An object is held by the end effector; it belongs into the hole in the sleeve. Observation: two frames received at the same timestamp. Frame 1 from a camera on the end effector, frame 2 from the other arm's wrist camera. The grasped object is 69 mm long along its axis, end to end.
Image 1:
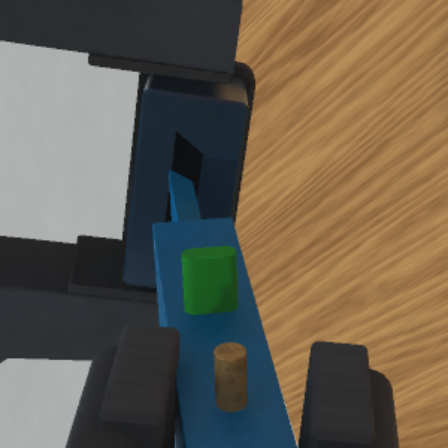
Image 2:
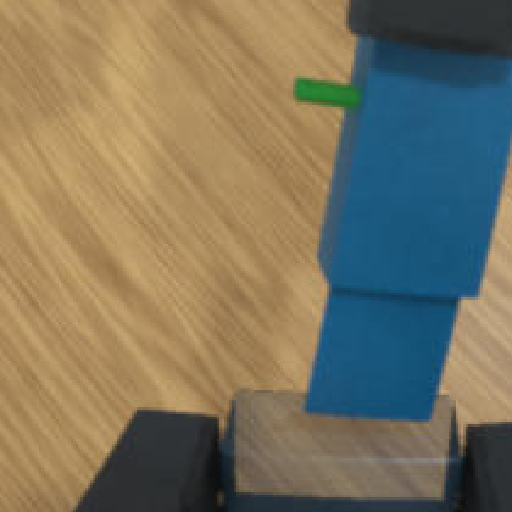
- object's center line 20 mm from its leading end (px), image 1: (197, 294)
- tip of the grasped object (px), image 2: (365, 413)

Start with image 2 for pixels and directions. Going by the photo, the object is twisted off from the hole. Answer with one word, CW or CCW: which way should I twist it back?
CW

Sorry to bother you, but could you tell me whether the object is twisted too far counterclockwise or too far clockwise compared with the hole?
Counterclockwise
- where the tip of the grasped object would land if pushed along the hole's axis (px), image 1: (182, 215)

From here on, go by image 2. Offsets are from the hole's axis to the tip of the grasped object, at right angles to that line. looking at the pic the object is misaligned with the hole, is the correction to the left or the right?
to the left

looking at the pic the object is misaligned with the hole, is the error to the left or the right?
to the right
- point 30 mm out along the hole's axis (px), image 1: (176, 272)
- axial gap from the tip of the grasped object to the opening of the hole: 2 mm
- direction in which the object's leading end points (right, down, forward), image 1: [-0.15, -0.55, 0.82]

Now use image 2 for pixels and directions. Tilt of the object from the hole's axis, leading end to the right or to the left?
left
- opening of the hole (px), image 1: (183, 197)
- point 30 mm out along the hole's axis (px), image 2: (352, 192)

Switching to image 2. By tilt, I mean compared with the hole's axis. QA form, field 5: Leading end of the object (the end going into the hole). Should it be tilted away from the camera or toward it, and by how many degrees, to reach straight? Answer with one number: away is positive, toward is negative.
8.0°

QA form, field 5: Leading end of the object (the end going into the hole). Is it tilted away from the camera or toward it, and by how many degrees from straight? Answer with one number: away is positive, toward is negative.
-8.0°
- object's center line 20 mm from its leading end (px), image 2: (400, 257)
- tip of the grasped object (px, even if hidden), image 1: (182, 218)
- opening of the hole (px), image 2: (342, 423)
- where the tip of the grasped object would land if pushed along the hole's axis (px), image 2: (364, 423)

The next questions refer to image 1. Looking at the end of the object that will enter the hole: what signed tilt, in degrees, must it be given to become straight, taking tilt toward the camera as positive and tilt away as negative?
-9.0°
